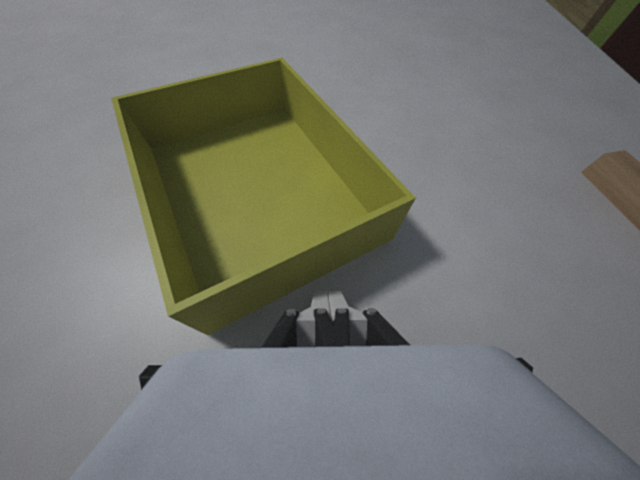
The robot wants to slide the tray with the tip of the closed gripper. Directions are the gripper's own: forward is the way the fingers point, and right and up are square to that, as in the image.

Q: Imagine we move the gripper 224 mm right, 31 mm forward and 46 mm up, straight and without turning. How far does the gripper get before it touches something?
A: All the way

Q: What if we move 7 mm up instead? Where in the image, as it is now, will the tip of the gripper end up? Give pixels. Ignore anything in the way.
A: [327, 293]

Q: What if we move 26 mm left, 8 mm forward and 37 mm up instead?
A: [285, 243]
